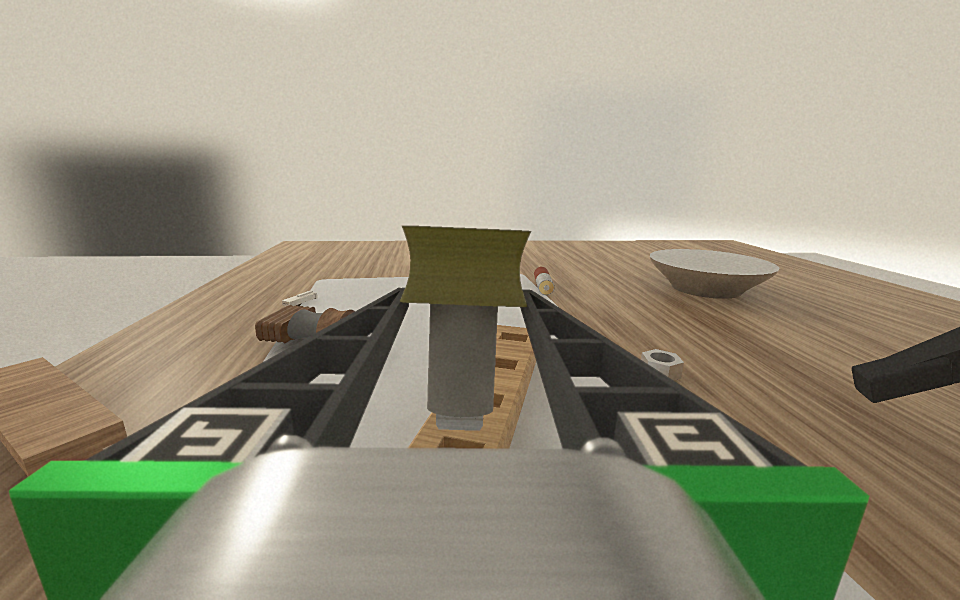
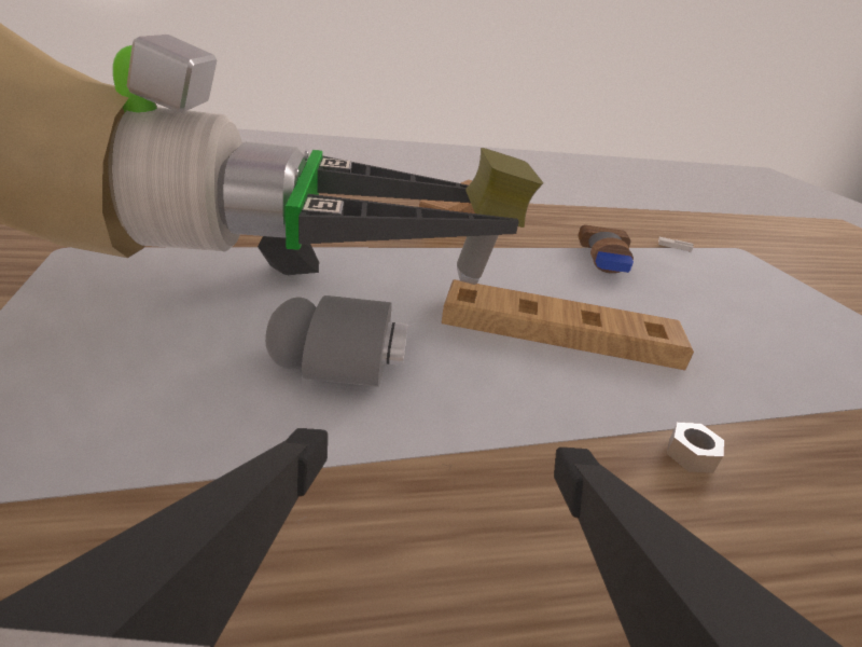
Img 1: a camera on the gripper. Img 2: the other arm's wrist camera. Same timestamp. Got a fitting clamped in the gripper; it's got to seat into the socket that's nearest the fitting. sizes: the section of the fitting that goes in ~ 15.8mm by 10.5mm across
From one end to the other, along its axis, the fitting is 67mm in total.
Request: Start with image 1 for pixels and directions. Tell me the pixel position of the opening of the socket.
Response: (459, 448)
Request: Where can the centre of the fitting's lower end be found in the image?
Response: (459, 424)
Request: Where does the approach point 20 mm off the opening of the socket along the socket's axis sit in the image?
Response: (460, 400)
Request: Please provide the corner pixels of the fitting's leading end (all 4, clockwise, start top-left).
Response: (440, 419), (479, 420), (479, 430), (438, 429)
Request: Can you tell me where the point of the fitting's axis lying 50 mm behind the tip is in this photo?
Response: (465, 281)
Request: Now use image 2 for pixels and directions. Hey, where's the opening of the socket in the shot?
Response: (466, 295)
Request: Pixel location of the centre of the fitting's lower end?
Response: (465, 277)
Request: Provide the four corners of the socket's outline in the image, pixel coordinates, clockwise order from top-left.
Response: (459, 287), (477, 290), (474, 303), (455, 299)
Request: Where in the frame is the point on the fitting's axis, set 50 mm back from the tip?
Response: (498, 196)
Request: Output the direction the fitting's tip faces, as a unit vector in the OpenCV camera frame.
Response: [-0.31, 0.80, 0.51]
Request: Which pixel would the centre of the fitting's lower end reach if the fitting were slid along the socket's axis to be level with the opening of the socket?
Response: (463, 294)
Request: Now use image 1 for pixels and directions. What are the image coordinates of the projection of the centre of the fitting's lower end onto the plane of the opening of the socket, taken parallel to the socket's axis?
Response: (459, 452)
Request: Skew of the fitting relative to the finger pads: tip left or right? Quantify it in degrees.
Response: left, 1°
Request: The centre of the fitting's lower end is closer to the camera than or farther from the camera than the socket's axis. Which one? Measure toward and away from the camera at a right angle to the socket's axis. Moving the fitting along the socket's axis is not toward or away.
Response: closer
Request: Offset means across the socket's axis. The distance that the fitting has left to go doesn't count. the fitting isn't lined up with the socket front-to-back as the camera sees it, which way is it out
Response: forward, toward the camera
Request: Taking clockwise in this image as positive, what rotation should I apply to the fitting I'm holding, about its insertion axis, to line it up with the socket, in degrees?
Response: +15°
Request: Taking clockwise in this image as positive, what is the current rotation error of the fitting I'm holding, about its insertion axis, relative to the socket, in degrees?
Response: -15°
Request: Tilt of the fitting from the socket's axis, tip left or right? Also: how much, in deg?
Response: left, 2°
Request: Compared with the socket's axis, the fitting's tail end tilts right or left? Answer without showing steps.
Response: right
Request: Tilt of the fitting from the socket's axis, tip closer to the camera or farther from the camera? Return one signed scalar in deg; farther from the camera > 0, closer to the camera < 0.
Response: -12
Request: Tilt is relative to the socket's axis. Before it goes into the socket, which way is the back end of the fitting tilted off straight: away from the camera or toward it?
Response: The back end is tilted 12° away from the camera.
